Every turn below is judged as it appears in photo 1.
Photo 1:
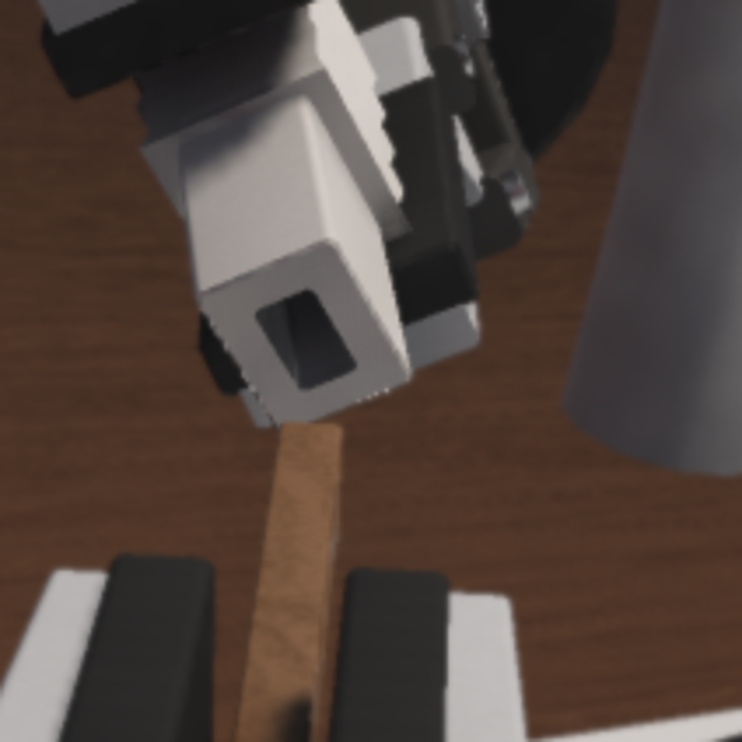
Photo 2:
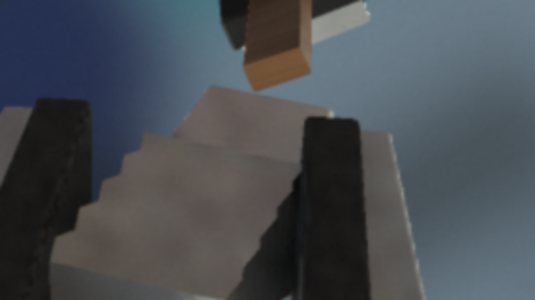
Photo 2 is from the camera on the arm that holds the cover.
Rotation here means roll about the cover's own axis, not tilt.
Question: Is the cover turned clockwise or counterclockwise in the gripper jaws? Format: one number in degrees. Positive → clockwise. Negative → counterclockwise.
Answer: -1
